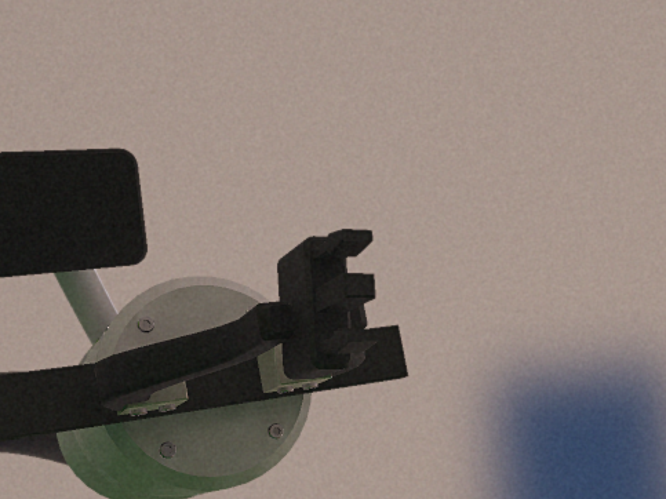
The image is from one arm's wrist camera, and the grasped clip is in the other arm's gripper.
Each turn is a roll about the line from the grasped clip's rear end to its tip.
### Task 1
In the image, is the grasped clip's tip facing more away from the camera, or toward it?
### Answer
toward

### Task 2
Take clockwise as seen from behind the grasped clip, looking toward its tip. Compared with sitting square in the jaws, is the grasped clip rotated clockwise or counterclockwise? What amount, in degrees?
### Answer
7 degrees counterclockwise
